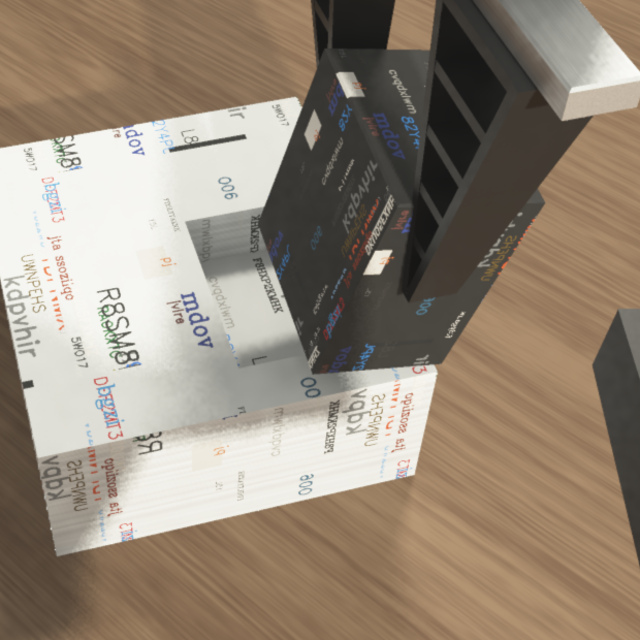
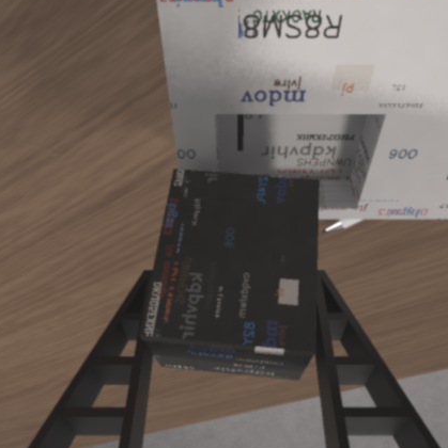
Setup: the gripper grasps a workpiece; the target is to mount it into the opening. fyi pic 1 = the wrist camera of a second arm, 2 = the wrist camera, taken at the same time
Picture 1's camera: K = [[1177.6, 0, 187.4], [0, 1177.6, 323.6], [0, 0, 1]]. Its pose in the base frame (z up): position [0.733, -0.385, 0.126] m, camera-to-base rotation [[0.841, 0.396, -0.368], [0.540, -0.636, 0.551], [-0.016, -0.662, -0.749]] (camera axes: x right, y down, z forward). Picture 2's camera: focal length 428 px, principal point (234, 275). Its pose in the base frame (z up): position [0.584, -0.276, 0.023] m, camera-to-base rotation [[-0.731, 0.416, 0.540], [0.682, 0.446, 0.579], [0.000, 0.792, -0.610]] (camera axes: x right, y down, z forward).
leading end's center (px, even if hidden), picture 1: (346, 293)
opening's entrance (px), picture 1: (285, 275)
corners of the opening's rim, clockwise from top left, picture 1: (184, 221), (325, 194), (395, 335), (238, 368)
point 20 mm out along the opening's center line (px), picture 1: (288, 221)
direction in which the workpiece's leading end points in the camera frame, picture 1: [-0.21, 0.61, 0.76]
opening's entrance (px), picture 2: (293, 166)
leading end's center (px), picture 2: (245, 203)
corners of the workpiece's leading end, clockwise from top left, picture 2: (175, 168), (317, 179), (303, 232), (186, 223)
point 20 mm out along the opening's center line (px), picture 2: (298, 205)
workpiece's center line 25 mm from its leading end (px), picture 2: (238, 264)
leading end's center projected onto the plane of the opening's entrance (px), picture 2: (245, 189)
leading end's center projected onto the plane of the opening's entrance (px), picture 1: (343, 314)
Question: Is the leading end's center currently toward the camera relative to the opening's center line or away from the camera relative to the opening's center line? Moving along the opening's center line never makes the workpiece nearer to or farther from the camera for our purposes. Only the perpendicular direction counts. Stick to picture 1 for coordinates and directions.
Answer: toward
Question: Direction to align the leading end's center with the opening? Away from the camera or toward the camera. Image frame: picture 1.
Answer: away
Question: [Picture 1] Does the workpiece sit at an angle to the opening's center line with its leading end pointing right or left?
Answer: left
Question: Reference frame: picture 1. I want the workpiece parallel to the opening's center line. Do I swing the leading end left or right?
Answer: right
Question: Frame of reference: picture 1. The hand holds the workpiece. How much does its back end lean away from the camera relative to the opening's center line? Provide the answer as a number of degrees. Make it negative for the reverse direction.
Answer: -1
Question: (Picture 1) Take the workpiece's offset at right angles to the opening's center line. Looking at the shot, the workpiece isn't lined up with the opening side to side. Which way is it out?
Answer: Right
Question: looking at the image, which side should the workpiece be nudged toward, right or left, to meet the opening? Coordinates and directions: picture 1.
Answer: left
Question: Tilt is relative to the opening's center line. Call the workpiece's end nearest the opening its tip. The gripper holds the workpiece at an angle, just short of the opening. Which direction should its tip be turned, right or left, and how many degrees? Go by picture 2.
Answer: Left, 7 degrees
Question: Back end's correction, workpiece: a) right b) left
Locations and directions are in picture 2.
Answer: a
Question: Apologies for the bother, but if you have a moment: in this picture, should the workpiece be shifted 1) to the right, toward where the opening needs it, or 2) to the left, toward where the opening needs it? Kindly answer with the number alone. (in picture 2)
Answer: 1
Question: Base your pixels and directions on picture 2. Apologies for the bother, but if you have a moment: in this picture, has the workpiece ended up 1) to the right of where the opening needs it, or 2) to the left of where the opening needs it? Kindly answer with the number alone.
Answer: 2
